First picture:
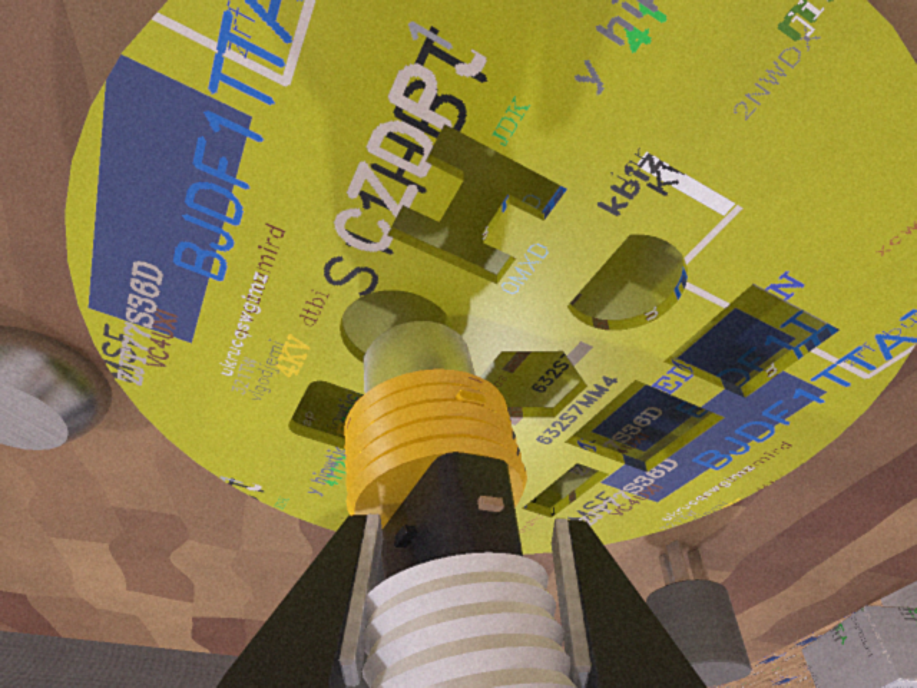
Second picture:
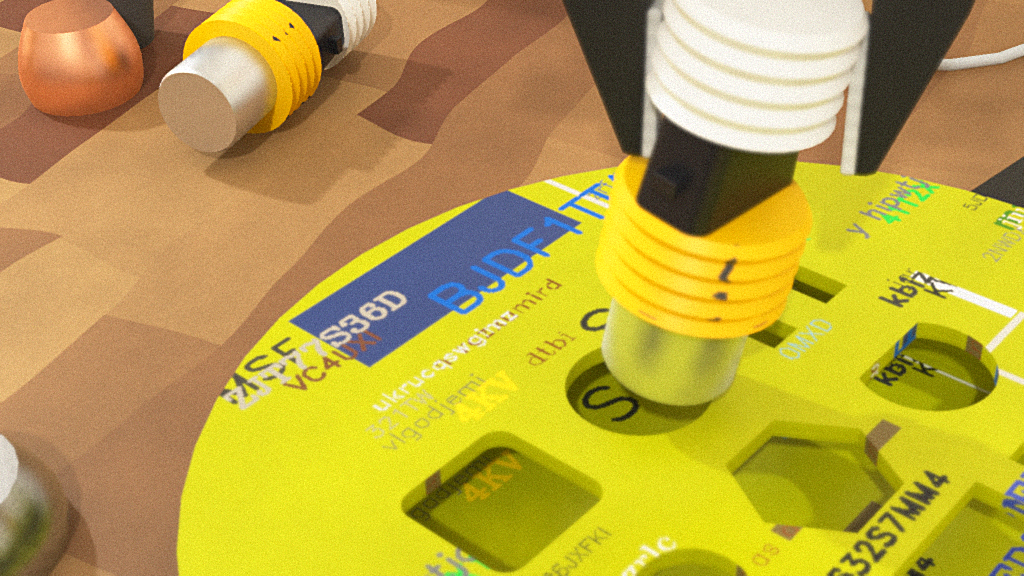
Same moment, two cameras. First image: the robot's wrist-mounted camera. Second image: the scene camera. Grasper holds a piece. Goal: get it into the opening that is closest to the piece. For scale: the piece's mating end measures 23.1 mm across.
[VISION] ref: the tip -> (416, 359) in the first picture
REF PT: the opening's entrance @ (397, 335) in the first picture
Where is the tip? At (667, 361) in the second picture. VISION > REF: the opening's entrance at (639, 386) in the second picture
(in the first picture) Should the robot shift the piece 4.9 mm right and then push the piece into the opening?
Not yet. That move goes the wrong way. Tilt the piece's rear end 11.0° left and 2.5° away from the camera, pivoting on its tip. Shift the piece 4.9 mm left. Then slide it straight in.

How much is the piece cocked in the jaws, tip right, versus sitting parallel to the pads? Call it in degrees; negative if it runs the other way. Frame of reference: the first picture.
-11.3
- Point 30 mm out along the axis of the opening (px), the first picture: (380, 444)
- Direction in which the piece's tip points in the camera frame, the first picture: [-0.17, -0.68, 0.72]
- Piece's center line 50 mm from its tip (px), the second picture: (737, 111)
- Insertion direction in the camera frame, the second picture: [0.04, 0.81, 0.58]
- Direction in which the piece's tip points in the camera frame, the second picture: [-0.15, 0.78, 0.61]
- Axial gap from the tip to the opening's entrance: 6.8 mm
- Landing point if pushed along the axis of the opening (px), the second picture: (666, 392)
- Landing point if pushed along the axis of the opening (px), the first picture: (419, 337)
